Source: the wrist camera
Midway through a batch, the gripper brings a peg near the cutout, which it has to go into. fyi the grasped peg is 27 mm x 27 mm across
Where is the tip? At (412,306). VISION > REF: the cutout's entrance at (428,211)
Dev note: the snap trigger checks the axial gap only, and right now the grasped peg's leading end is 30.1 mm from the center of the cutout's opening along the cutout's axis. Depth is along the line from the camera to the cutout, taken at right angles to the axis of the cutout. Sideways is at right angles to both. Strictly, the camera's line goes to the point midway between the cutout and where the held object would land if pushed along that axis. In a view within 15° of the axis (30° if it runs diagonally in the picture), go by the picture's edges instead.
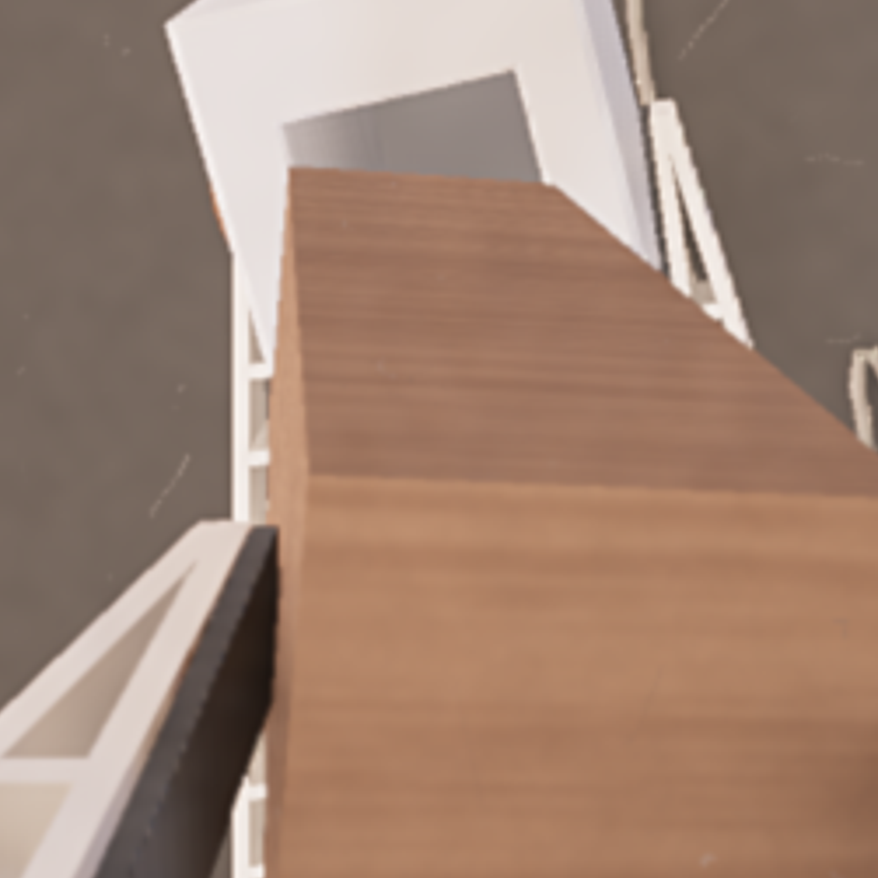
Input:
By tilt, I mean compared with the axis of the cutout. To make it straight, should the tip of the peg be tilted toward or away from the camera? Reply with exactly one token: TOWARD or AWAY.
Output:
TOWARD

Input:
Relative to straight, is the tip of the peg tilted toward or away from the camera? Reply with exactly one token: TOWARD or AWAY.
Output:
AWAY

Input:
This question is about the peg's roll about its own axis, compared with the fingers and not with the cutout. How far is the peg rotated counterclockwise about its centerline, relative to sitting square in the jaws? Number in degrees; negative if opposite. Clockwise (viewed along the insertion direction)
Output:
-5

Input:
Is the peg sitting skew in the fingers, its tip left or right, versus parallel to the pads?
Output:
Left

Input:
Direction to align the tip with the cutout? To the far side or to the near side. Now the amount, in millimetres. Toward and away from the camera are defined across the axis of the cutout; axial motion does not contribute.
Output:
Near side, 1 mm

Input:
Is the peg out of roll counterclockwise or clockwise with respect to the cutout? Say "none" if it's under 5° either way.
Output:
Clockwise

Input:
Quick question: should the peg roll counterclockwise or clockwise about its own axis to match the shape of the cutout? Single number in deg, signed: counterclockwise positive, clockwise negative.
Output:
19

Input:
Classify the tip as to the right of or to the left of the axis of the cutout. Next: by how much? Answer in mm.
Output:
Right, 2 mm

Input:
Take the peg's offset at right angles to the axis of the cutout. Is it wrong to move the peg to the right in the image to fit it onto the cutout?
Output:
Yes
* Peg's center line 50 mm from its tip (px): (456,421)
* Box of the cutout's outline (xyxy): [279, 69, 573, 349]
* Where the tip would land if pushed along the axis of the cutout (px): (441,225)
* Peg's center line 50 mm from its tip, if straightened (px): (339,508)
